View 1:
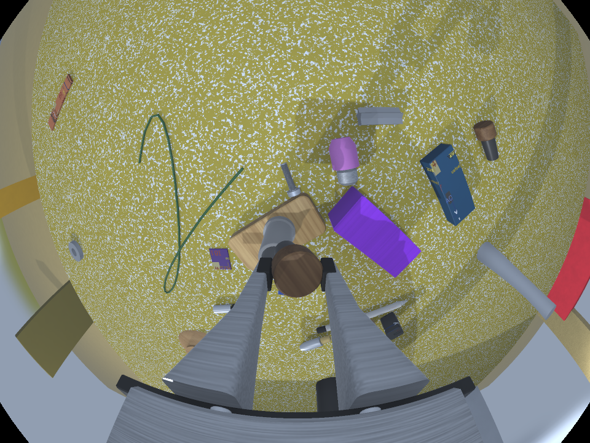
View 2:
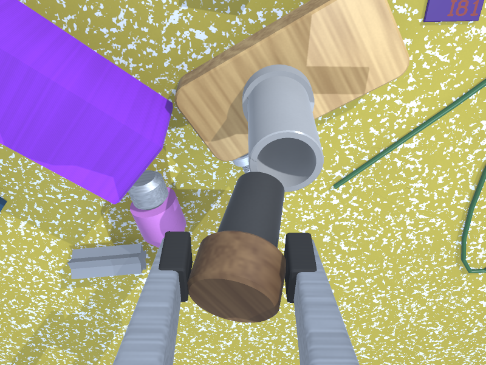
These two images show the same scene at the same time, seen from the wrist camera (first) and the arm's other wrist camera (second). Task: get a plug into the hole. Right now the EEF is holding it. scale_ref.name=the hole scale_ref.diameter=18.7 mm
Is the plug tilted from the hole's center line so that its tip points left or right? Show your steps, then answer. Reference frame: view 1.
Tip at (286, 251)
30 mm back along its center line: (295, 269)
If it were straight, that would be at (283, 280)
The difference has a component of 10.3 px right
At about 1.9 px/mm, that's 10.3 / 1.9 = 5.4 mm
Its rear end leans asin(5.4 / 30) = 10° that way, so its tip points left
=> left

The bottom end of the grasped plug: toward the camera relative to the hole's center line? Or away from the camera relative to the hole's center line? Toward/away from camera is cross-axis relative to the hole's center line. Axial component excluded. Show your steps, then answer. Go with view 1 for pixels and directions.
View 1: tip at (286, 251), hole at (274, 258)
View 2: tip at (260, 188), hole at (286, 163)
Let g be the gap along the axis, d the offset away from view 1's camera, and s the offset to the right in view 1
s ≈ 6.8 mm
In view 1 it looks -5.3 mm out along the axis: 0.54 g + 0.84 d - 0.04 s = -5.3
In view 2 it looks 6.7 mm out along the axis: 0.57 g - 0.78 d - 0.26 s = 6.7
Solving: g = 3.5 mm, d = -8.3 mm
=> toward

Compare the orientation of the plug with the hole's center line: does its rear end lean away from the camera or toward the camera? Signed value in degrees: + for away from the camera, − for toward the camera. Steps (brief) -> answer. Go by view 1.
Tip at (286, 251)
30 mm back along its center line: (295, 269)
If it were straight, that would be at (283, 280)
The difference has a component of 10.7 px toward the camera
At about 1.52 px/mm, that's 10.7 / 1.52 = 7.0 mm
Its rear end leans asin(7.0 / 30) = 13° that way, so its tip points away from the camera
=> -13
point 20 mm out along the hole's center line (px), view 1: (271, 275)
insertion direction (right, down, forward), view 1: [0.01, -0.38, 0.93]
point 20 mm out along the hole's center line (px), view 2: (291, 204)
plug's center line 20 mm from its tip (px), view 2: (247, 240)
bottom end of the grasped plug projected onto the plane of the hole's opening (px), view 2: (260, 181)
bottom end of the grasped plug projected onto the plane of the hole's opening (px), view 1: (286, 249)

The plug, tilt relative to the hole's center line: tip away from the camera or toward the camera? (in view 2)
toward

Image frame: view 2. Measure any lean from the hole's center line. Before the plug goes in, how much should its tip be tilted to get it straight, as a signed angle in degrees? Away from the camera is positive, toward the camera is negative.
+11°

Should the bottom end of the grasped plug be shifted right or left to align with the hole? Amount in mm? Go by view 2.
right, 8.8 mm

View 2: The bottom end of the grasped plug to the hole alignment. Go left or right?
right

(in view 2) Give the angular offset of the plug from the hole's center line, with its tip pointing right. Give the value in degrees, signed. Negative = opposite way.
14

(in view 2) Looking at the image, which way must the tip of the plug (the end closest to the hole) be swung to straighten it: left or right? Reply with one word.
left
